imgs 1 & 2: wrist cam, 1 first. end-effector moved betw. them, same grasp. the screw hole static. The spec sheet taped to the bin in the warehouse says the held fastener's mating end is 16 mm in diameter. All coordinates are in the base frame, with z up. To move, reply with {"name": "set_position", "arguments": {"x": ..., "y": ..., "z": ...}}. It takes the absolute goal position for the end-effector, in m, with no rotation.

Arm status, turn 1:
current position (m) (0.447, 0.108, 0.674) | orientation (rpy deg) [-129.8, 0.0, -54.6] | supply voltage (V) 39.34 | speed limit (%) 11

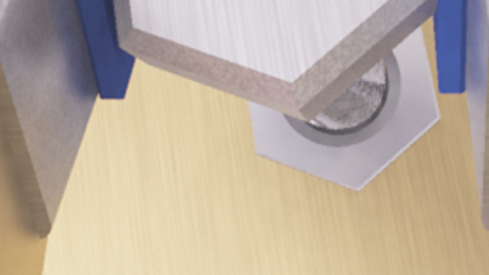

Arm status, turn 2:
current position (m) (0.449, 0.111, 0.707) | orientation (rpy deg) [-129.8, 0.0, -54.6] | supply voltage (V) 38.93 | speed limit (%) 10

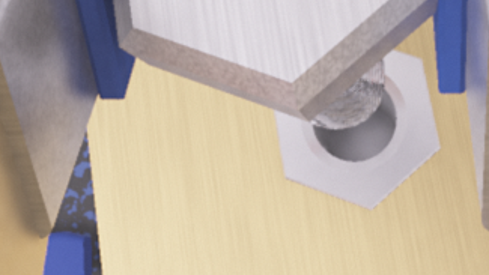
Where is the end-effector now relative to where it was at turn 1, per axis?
(0.002, 0.003, 0.033)
